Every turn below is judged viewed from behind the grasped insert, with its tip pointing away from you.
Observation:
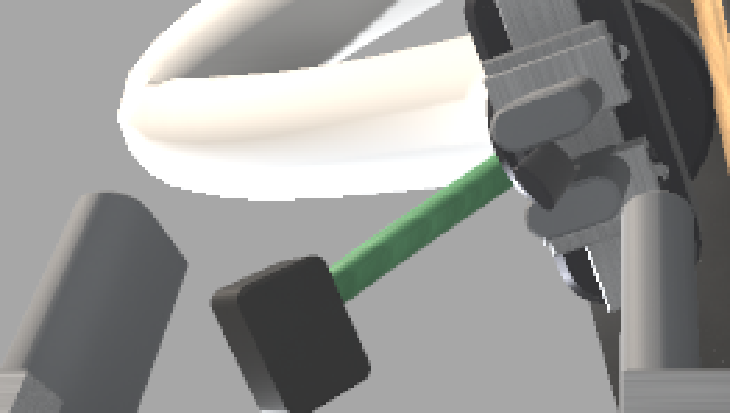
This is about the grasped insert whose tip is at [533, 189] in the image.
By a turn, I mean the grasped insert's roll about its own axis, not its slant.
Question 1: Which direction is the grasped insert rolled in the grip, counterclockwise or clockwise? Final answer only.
clockwise
